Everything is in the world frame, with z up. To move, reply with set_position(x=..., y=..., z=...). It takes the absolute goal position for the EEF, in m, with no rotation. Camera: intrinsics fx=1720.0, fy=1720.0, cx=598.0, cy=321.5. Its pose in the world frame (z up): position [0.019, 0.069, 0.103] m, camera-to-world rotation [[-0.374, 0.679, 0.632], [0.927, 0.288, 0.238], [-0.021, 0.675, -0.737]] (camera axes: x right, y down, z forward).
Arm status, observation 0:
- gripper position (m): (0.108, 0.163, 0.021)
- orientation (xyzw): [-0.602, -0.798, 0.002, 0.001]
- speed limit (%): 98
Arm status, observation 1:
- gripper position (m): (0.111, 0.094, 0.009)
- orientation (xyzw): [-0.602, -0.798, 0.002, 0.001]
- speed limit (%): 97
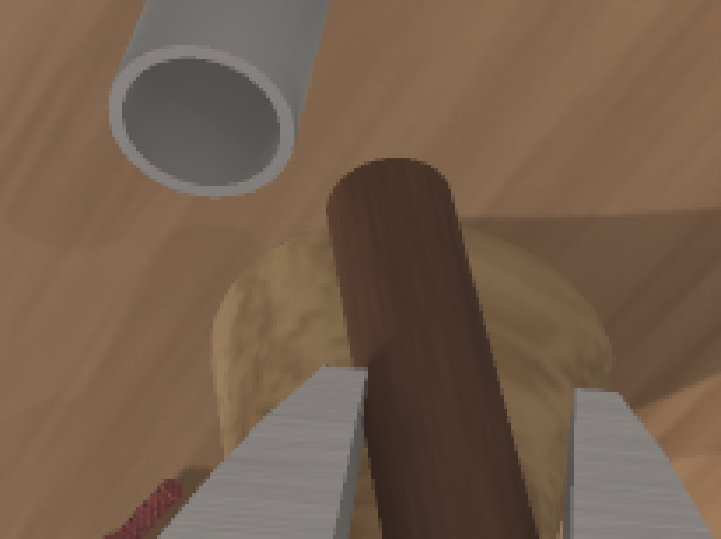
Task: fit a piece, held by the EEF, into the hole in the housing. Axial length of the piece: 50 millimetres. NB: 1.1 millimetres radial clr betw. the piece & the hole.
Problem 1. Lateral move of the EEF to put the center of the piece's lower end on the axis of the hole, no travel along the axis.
set_position(x=0.110, y=0.077, z=0.009)
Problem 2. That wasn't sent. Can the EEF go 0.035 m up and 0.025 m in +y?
set_position(x=0.111, y=0.119, z=0.044)
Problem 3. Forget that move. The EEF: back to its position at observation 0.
set_position(x=0.108, y=0.163, z=0.021)
